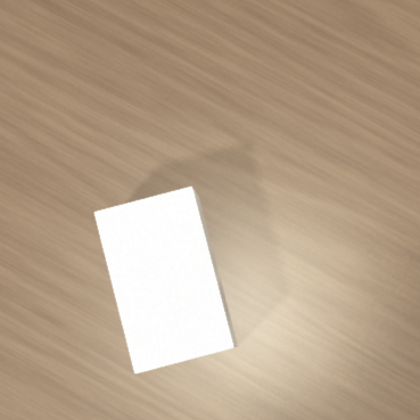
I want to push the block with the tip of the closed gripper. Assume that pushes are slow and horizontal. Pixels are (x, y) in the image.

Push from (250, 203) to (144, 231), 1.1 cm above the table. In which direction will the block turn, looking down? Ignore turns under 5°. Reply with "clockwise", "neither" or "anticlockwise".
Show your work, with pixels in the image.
In the image, it goes mostly left.
The center of mass is at (168, 281).
The push's line passes above the center of mass.
Pushing left, above the center of mass, turns it counterclockwise.
Answer: anticlockwise
